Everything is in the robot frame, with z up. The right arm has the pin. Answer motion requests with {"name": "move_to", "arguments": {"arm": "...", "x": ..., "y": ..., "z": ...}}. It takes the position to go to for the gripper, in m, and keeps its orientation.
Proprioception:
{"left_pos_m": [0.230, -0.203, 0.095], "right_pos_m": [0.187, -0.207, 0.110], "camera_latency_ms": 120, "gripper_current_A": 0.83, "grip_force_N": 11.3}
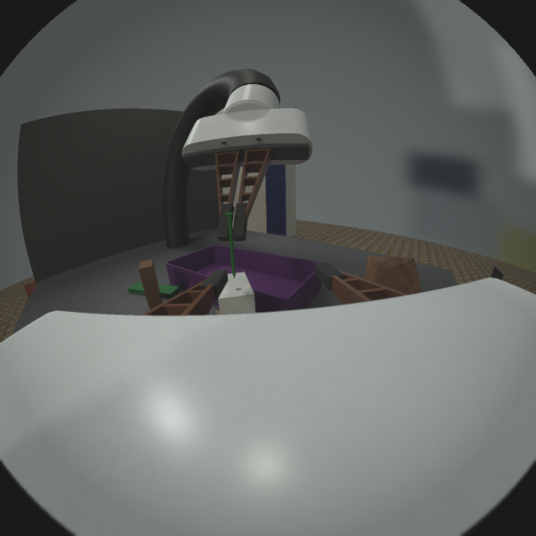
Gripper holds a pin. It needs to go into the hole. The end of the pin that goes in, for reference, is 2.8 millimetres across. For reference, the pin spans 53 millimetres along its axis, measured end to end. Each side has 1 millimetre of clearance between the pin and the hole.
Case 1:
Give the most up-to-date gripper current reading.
0.83 A
